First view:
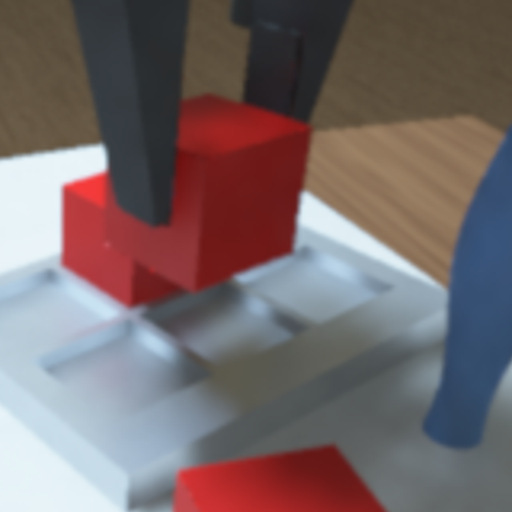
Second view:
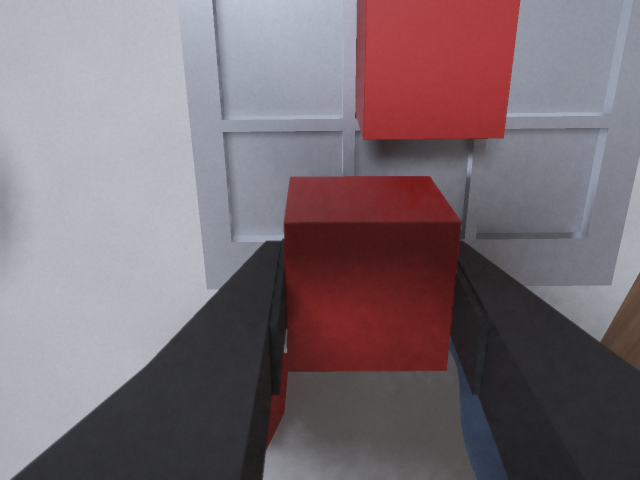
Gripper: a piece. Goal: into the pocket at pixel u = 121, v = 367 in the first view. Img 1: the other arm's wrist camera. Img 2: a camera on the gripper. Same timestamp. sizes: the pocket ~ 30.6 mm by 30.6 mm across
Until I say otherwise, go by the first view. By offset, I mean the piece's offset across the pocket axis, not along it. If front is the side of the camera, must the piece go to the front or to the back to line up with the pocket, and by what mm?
To the front, 9.9 mm.
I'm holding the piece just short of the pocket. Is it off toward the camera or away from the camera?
It's off away from the camera.
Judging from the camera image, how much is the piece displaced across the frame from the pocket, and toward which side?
15.2 mm toward the right
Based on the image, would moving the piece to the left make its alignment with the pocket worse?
No
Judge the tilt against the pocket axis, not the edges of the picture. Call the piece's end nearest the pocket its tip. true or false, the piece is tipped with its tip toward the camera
true
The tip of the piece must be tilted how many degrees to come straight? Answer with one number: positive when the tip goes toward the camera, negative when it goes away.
-1.5°
